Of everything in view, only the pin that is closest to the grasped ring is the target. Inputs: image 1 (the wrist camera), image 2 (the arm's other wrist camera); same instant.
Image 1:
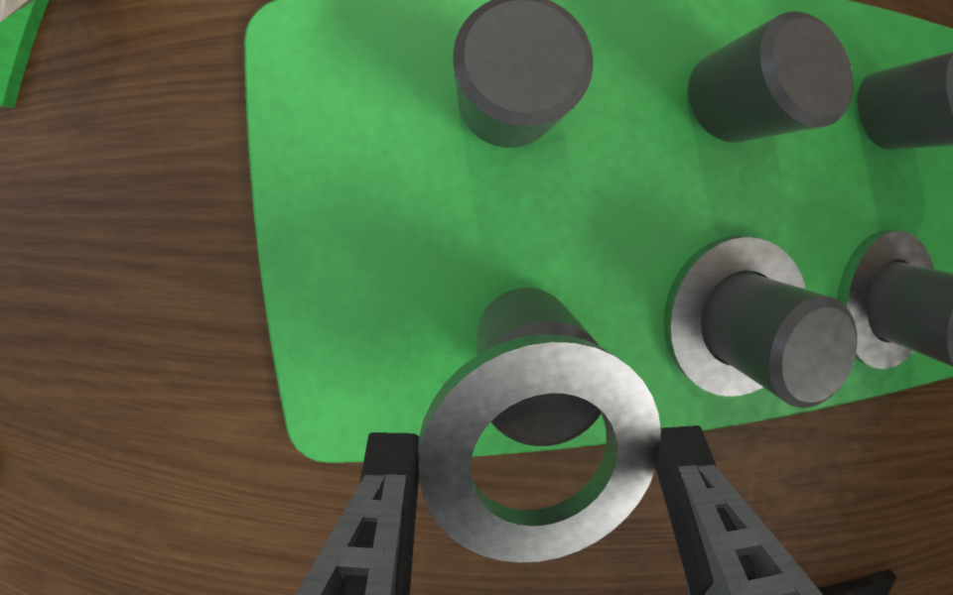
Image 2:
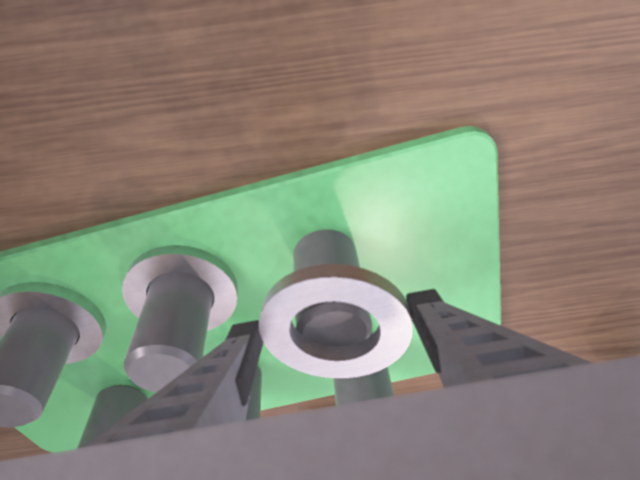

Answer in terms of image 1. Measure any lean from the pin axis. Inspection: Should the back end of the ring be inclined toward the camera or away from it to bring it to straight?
The back end should be inclined 3° toward the camera.

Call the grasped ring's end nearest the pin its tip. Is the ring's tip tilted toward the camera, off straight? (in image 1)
Yes.

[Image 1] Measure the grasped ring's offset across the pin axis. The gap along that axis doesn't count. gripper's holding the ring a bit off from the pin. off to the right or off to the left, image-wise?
to the left

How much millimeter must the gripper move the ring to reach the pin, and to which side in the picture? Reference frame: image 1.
4.9 mm to the right

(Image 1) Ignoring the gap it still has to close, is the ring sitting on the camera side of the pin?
No

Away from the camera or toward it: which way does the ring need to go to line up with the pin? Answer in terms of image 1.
toward

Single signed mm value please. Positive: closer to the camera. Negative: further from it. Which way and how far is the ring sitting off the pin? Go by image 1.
-9.5

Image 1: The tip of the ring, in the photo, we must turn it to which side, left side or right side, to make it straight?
right

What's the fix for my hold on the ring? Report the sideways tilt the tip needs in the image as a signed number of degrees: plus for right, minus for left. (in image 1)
7°

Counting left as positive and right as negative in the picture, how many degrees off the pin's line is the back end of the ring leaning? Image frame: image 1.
-7°
